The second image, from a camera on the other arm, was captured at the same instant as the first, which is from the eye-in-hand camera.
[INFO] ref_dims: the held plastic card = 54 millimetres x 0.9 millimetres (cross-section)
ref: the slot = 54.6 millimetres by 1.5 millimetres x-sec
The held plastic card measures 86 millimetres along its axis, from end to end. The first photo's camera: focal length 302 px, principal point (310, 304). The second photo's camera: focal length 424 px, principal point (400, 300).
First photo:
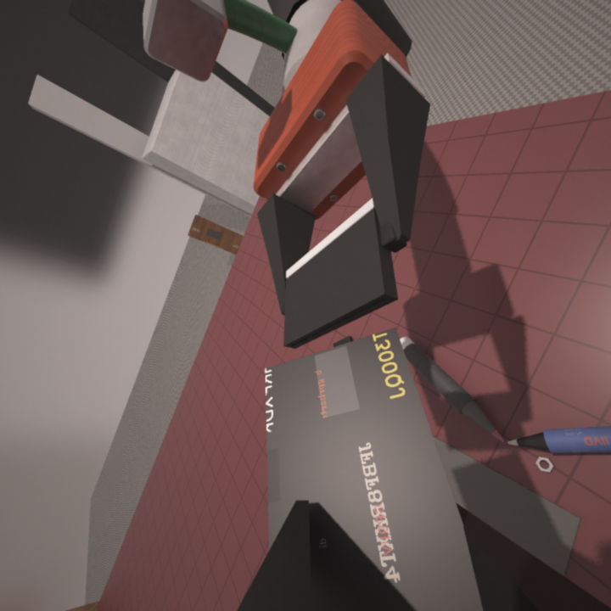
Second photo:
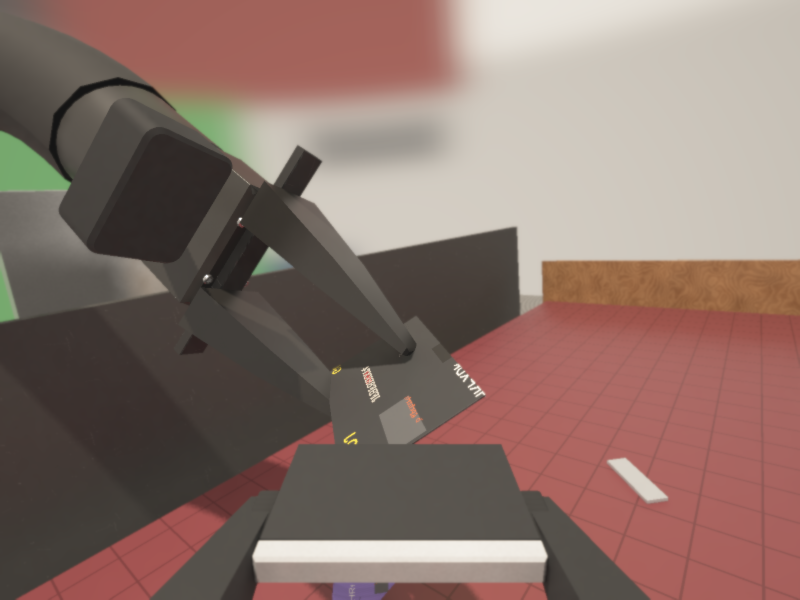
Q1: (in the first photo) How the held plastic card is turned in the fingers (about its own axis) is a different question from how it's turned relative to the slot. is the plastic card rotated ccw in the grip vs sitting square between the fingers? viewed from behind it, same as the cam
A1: yes

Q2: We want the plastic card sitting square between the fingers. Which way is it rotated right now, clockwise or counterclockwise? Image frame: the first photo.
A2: Right now it's rotated counterclockwise, by 25°.

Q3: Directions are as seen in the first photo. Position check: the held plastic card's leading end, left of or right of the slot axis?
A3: Left

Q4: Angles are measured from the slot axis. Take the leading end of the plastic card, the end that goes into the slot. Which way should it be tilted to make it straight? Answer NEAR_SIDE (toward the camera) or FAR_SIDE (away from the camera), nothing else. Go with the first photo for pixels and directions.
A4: NEAR_SIDE

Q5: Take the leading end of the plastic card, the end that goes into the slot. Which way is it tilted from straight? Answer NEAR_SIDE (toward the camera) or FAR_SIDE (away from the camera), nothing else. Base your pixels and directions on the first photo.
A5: FAR_SIDE

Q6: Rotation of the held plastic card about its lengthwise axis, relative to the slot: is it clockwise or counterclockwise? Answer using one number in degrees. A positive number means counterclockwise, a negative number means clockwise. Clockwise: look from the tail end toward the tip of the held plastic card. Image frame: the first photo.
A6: -31

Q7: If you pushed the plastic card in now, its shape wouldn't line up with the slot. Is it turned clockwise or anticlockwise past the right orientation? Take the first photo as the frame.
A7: It's turned clockwise past it.

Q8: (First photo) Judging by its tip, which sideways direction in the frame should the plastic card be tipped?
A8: Right

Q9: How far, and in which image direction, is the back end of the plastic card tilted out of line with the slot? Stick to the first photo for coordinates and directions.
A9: 7° to the right

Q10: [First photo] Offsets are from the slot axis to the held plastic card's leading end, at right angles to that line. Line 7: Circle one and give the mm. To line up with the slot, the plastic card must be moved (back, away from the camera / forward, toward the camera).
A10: Forward, toward the camera, 4 mm

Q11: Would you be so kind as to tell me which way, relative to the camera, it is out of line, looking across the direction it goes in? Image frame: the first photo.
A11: Away from the camera

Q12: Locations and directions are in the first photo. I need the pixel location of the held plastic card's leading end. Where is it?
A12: (326, 349)

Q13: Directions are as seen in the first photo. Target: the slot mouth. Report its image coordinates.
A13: (331, 326)

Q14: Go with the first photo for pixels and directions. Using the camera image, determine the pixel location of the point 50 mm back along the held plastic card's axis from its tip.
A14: (352, 503)

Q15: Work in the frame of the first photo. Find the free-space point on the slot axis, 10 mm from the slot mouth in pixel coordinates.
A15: (331, 351)

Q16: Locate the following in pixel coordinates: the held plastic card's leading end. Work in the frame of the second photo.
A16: (414, 442)

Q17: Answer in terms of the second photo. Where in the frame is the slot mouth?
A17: (400, 453)

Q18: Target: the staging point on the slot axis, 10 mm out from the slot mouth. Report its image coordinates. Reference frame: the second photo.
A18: (400, 434)

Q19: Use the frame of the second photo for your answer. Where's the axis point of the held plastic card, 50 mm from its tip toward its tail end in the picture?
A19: (384, 375)

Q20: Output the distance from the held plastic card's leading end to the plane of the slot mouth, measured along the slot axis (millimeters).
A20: 8 mm

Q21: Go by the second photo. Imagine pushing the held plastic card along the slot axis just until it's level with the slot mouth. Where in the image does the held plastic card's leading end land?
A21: (415, 457)

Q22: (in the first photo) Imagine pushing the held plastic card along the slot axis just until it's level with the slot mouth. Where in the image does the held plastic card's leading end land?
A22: (326, 331)

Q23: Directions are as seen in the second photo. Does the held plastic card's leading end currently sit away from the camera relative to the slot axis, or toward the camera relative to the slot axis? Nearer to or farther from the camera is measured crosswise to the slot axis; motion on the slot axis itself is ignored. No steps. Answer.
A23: Away
